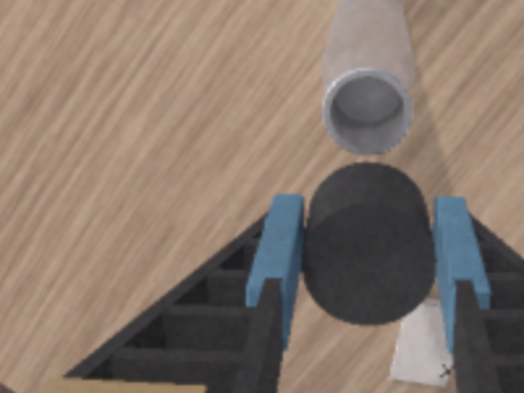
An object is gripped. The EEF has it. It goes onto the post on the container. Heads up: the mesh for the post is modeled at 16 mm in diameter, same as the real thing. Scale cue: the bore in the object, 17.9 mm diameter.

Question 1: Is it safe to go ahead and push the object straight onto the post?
No. Shift the object 19.0 mm toward the camera. Then slide it straight on.

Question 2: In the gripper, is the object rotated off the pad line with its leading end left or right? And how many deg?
Left, 1 degree

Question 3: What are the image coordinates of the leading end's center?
[367, 218]

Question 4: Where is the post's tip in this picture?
[367, 112]

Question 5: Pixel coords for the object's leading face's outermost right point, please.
[427, 218]

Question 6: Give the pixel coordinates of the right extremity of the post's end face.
[413, 113]

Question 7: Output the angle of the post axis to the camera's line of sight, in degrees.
15 degrees

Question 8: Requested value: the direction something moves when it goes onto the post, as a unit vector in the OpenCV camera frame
[0.00, -0.30, 0.95]

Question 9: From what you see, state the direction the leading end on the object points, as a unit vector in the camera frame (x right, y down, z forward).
[-0.01, -0.31, 0.95]

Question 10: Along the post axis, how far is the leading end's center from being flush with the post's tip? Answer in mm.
Hard to tell from nearly end-on: probably 0 to 13 mm. A side view would settle it.

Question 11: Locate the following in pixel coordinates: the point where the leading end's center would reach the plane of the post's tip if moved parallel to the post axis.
[367, 214]

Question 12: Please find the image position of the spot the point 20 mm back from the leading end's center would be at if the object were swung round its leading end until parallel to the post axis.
[367, 264]
